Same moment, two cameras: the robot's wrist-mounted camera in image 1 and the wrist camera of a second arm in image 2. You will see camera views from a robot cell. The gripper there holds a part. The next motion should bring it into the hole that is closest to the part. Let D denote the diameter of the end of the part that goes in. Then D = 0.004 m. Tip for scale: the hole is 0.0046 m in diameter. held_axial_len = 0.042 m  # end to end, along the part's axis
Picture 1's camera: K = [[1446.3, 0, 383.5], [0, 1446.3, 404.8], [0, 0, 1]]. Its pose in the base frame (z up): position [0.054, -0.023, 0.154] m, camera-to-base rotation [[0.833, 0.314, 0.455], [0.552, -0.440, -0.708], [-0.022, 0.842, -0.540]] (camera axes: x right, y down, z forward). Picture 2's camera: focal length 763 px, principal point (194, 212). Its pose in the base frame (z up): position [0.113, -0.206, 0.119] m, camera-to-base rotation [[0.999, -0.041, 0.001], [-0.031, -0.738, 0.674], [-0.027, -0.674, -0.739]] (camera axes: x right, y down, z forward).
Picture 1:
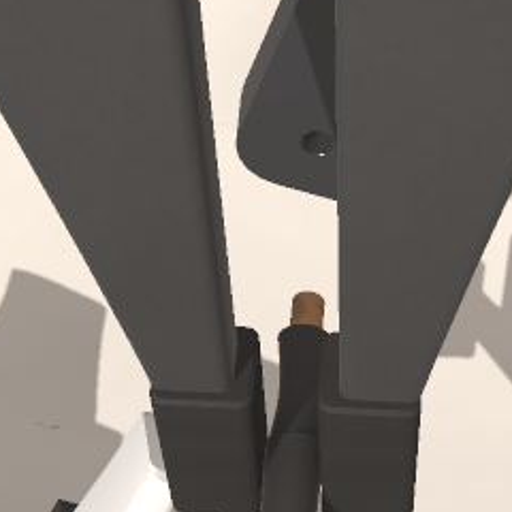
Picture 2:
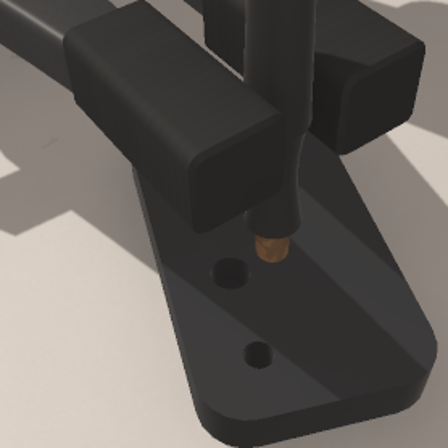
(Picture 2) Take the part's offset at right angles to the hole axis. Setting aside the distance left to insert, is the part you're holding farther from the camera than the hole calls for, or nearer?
Nearer
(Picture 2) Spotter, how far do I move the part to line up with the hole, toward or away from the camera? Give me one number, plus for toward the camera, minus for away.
-0.8 mm
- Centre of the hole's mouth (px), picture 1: (317, 143)
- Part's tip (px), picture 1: (308, 300)
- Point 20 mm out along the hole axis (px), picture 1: (310, 263)
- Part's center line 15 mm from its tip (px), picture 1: (299, 403)
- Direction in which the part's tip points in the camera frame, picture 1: [0.05, -0.84, 0.55]
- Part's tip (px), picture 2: (271, 250)
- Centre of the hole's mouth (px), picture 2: (258, 354)
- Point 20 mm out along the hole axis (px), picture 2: (264, 269)
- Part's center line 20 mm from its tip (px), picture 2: (276, 125)
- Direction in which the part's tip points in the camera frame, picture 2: [0.05, 0.67, 0.74]
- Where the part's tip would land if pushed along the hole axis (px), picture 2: (263, 359)
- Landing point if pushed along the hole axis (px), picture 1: (318, 149)
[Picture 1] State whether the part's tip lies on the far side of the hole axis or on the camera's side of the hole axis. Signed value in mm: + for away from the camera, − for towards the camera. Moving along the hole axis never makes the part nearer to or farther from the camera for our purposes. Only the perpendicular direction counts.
1.1
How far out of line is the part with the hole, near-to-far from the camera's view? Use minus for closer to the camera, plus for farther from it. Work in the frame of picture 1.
+1.1 mm
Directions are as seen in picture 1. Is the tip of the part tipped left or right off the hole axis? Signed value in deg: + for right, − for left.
1
